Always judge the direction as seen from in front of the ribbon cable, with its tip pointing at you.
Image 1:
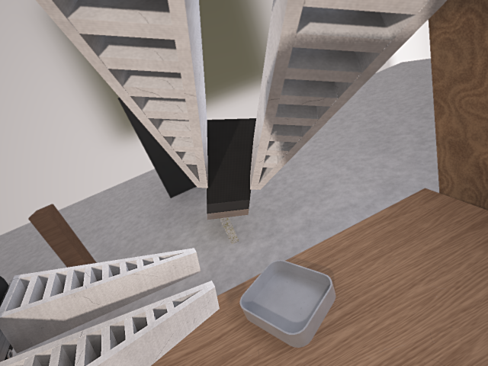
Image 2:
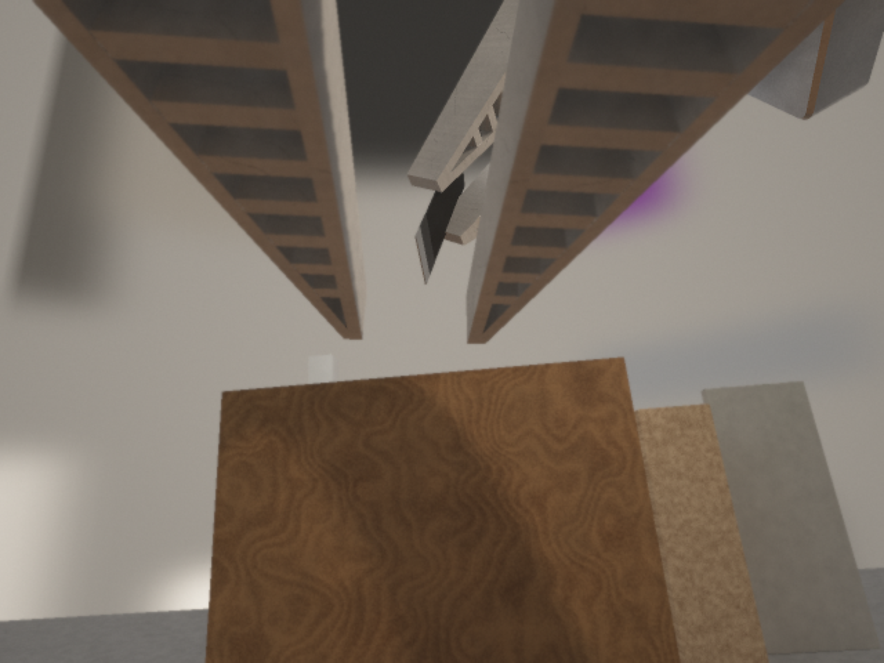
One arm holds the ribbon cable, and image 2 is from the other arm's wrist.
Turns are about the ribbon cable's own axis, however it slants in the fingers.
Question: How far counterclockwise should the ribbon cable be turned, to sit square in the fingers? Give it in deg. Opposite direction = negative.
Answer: 13

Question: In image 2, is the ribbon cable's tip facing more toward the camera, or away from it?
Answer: toward
